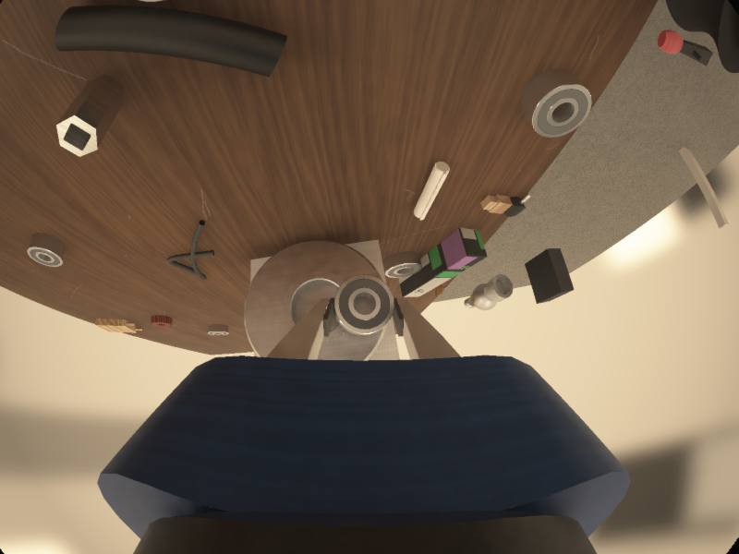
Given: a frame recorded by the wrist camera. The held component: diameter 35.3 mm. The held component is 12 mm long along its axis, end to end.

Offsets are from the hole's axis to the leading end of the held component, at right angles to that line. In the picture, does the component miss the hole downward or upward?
It misses downward in the picture.
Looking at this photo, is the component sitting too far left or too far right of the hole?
It's sitting too far right.
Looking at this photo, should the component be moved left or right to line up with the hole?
It should be moved left.
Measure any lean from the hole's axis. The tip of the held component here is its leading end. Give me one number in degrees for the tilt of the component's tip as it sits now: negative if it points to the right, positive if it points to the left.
+9°
